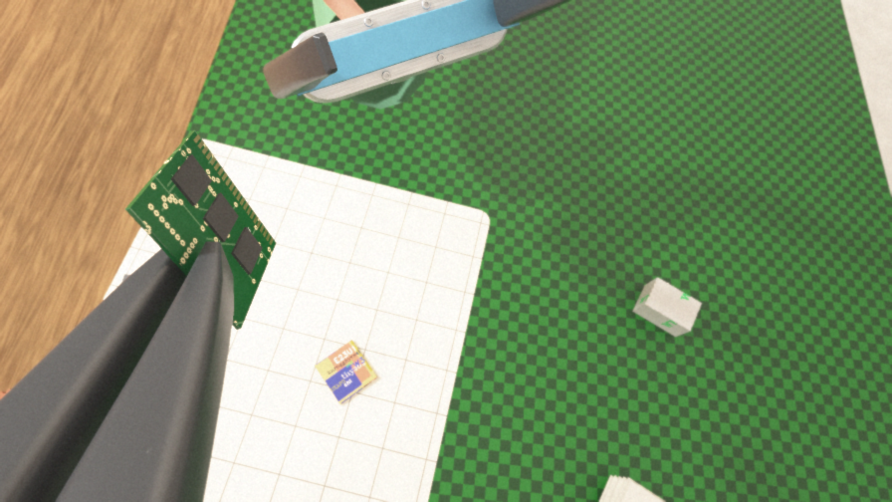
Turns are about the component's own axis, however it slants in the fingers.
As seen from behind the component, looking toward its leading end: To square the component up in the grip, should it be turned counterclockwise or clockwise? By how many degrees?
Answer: Clockwise, 18°
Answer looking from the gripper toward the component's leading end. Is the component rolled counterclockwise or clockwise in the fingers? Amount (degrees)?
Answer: Counterclockwise, 18°
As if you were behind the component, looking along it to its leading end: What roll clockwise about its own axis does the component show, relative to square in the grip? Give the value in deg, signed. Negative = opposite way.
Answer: -18
